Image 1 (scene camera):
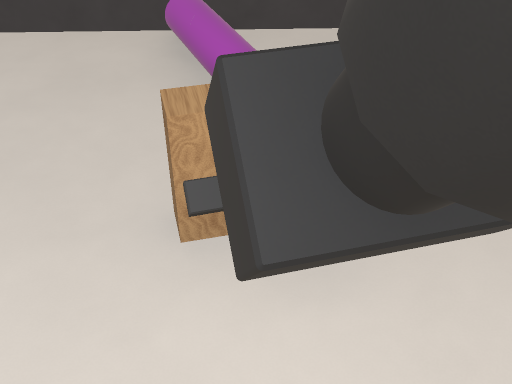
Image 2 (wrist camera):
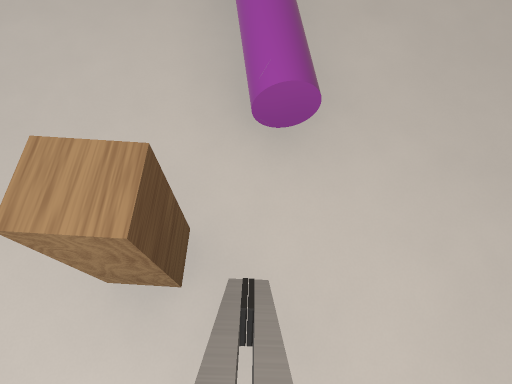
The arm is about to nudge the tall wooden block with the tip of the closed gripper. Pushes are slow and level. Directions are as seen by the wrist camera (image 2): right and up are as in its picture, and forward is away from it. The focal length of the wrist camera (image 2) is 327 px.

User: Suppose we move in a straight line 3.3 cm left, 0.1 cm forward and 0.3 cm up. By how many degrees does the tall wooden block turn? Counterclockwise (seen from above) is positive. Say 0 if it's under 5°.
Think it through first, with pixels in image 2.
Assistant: The push goes from (248, 295) to (155, 285).
In image 2, it goes mostly left.
The center of mass is at (123, 229). Projected to the push's height, it's at (143, 248).
The push's line passes below the center of mass.
Pushing left, below the center of mass, turns it clockwise.
Answer: -28
